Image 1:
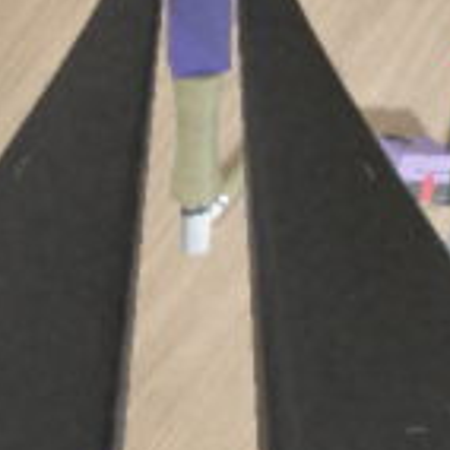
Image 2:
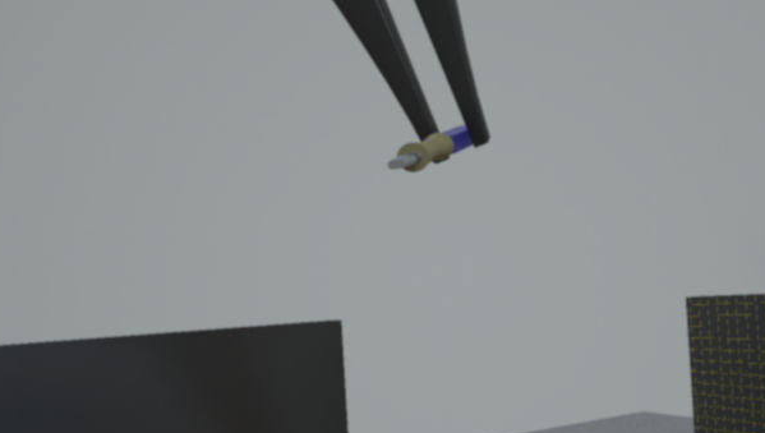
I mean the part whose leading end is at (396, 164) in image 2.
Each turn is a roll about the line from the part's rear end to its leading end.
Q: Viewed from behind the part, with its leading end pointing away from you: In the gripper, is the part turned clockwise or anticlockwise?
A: anticlockwise
